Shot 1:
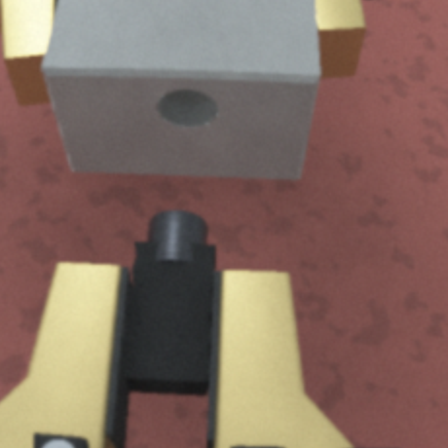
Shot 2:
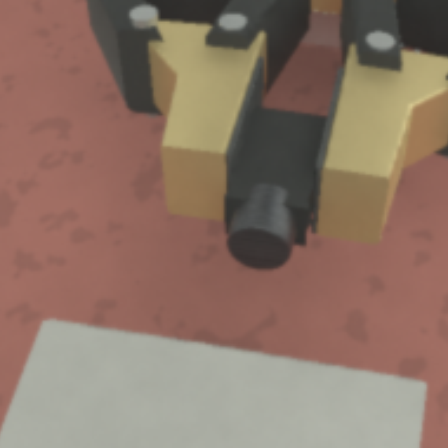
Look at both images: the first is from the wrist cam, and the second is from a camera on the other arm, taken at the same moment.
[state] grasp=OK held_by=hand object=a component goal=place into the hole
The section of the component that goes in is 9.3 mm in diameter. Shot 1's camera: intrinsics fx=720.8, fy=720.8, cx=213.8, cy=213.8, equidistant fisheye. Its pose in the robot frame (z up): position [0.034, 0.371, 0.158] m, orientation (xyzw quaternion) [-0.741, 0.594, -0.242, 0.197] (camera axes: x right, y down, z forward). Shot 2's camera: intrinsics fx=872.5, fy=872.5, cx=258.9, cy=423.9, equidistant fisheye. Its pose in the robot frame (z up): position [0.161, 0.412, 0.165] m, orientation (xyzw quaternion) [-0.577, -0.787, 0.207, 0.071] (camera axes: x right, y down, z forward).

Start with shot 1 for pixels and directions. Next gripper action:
It's lined up and straight, so guide it straight in.
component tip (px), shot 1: [178, 224]
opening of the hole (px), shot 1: [187, 109]
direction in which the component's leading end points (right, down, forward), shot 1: [0.04, -0.87, 0.49]
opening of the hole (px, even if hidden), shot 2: [223, 383]
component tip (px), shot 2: [258, 249]
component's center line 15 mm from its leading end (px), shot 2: [277, 176]
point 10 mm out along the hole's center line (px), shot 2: [239, 320]
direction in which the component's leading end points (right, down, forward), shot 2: [-0.19, 0.86, -0.48]
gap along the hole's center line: 22.4 mm
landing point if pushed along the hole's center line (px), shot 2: [223, 383]
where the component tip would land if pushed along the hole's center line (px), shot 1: [187, 109]
